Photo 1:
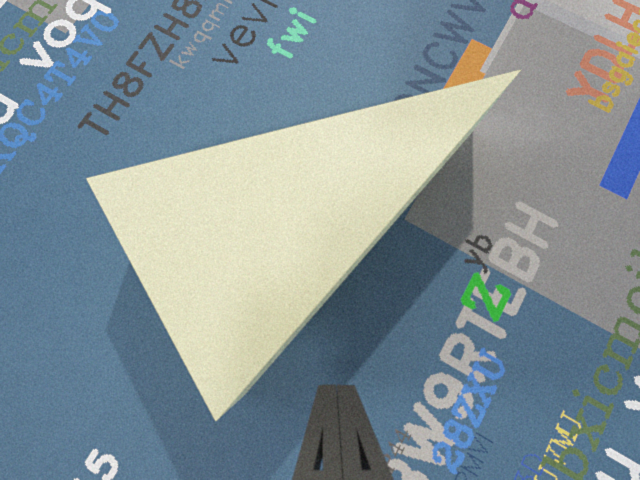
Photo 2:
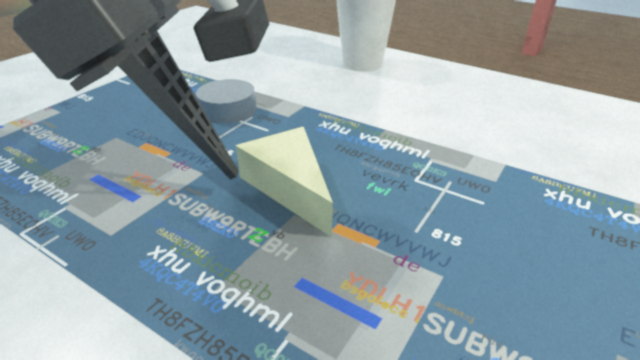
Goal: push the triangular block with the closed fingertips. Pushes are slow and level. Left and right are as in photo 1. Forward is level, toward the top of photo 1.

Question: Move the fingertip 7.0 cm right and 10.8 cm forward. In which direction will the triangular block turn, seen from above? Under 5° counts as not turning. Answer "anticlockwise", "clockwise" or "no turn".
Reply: no turn
